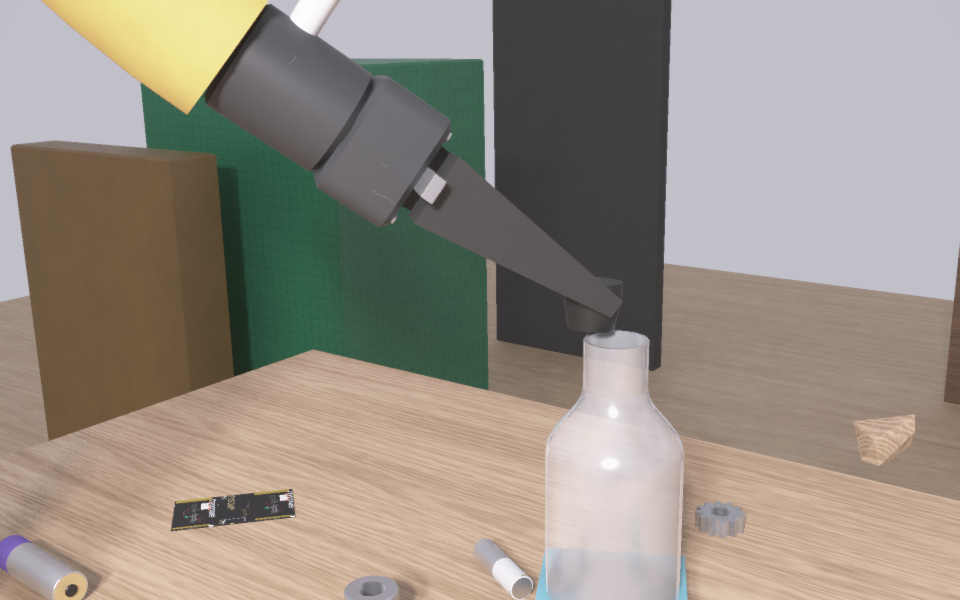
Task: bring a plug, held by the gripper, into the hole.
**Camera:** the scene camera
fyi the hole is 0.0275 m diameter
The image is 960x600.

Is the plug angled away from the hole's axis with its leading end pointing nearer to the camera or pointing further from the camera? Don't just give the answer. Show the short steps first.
If it were straight, the plug would be seen about 74° from end-on
It's seen about 79° from end-on
Its top leans 79 - 74 = 5° further from the camera, so its leading end points nearer to the camera
Answer: nearer
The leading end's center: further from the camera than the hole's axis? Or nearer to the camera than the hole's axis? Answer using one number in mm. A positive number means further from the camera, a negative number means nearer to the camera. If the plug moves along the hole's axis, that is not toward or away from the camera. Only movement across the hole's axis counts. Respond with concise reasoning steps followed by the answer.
Leading end at (590, 328), hole at (616, 339)
Gap along the axis ≈ 3.0 mm
Pushed straight in, it lands at (590, 334)
Its miss has a component of 5.1 px further from the camera
Scale that way ≈ 0.59 px/mm
Offset = 5.1 / 0.59 = 8.6 mm
Answer: 8.6
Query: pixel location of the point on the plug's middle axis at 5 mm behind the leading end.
(591, 318)
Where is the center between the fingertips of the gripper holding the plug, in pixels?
(605, 300)
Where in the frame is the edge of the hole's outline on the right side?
(645, 340)
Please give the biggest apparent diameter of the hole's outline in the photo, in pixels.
58 px
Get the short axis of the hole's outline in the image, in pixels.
17 px
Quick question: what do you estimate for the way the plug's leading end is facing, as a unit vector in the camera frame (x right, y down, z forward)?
[-0.04, 0.99, 0.16]
